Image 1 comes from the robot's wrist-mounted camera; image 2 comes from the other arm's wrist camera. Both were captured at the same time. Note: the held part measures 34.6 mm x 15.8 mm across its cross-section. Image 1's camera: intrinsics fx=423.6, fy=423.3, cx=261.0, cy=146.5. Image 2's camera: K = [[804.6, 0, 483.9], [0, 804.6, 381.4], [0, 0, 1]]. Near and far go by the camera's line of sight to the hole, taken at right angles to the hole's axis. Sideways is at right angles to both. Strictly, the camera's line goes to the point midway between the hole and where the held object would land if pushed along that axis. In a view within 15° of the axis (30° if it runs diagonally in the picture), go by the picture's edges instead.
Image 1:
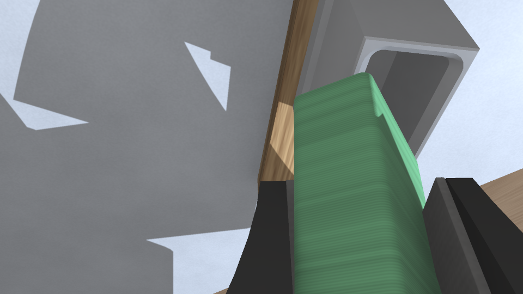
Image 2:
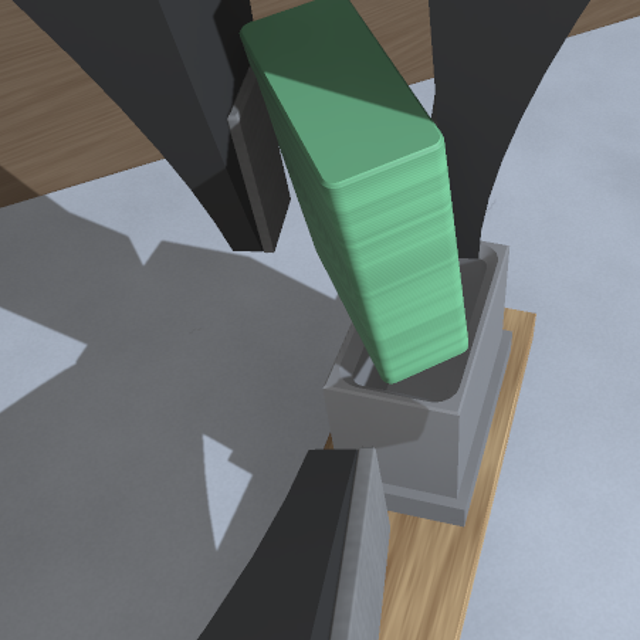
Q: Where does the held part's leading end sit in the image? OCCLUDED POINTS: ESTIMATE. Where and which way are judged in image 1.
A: (360, 133)

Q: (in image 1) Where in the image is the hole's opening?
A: (385, 126)

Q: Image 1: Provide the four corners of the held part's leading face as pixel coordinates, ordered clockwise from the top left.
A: (293, 97), (366, 70), (416, 164), (355, 179)

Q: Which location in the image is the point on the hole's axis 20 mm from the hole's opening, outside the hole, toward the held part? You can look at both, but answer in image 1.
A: (411, 197)

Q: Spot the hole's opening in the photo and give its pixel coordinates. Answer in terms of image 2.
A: (423, 309)

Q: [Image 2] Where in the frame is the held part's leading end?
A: (389, 295)

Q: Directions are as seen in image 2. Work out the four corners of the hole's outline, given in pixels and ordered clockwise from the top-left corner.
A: (406, 237), (489, 252), (444, 394), (347, 375)

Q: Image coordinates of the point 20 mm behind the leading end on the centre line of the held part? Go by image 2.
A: (369, 217)

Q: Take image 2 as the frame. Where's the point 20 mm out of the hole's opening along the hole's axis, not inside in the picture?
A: (421, 222)

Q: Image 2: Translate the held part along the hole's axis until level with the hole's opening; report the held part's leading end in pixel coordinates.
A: (389, 305)

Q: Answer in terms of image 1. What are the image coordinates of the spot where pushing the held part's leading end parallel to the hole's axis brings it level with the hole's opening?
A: (358, 125)

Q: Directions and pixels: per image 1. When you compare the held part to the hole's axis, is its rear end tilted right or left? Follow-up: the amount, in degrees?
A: 7° left

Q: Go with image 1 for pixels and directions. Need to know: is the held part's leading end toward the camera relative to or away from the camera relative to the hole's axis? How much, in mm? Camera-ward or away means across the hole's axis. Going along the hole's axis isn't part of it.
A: 2.8 mm toward

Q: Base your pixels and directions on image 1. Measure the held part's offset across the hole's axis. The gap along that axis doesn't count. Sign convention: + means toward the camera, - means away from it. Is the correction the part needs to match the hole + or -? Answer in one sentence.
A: The correction is -.

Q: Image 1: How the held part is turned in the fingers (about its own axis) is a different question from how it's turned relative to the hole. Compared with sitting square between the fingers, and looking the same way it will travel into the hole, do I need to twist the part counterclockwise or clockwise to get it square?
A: clockwise

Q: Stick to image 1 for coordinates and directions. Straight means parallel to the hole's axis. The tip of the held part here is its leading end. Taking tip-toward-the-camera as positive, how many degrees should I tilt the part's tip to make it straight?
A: -6 degrees

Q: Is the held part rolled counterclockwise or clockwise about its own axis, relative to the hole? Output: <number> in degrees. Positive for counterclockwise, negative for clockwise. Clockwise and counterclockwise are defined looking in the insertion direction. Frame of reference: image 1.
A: 39

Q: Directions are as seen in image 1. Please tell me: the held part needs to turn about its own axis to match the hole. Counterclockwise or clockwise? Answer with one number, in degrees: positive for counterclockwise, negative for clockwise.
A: -39

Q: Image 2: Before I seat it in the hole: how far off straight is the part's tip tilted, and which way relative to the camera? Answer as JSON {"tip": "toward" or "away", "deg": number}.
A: {"tip": "away", "deg": 8}

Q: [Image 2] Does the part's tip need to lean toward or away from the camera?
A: It needs to lean toward the camera.
